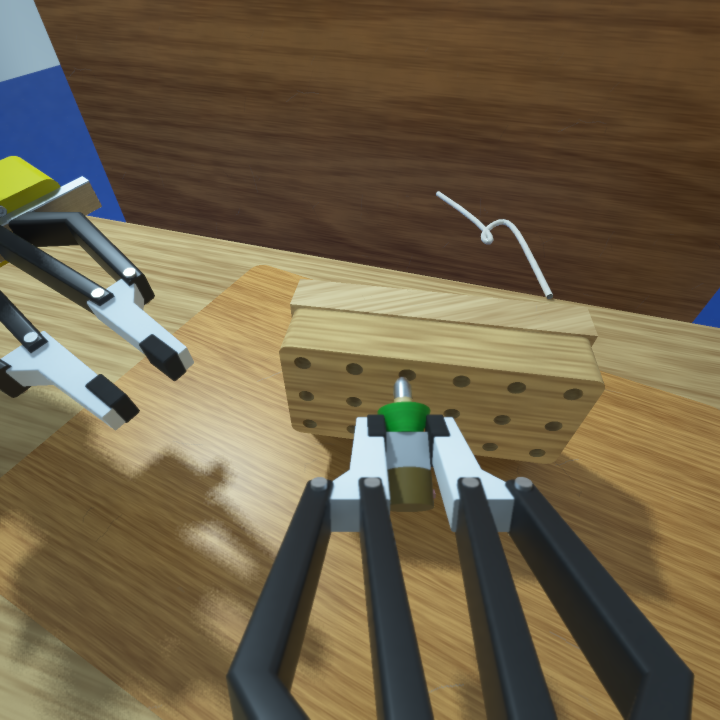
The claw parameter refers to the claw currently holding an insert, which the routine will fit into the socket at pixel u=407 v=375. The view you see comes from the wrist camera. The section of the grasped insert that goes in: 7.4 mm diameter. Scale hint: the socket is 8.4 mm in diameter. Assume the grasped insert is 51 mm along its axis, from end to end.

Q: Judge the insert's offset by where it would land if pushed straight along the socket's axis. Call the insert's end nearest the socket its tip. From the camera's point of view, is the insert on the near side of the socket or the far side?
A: The near side.

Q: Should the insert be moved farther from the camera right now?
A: Yes

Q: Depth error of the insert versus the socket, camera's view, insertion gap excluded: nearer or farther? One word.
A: nearer

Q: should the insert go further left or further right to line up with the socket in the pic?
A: further right

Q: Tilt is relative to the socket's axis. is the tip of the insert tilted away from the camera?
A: no

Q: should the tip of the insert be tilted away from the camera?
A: yes

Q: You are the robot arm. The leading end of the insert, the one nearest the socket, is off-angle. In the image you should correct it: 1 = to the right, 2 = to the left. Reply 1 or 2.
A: 1

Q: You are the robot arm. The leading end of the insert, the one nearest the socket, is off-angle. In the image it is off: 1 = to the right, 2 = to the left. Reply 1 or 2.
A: 2

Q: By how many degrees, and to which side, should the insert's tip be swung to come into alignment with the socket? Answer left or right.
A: 7 degrees, right
